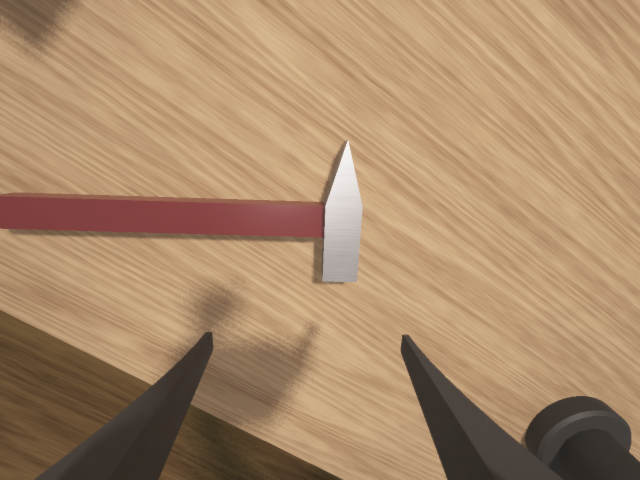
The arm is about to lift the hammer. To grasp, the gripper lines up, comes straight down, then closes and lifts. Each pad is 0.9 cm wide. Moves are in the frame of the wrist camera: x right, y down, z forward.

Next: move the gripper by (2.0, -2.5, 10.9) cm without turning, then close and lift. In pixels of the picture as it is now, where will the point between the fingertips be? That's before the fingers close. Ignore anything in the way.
(338, 261)

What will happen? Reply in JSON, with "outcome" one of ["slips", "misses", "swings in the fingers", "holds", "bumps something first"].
{"outcome": "holds"}

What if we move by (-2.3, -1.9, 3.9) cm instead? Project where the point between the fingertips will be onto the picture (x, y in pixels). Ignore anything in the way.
(269, 282)

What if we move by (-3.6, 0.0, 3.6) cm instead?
(244, 318)
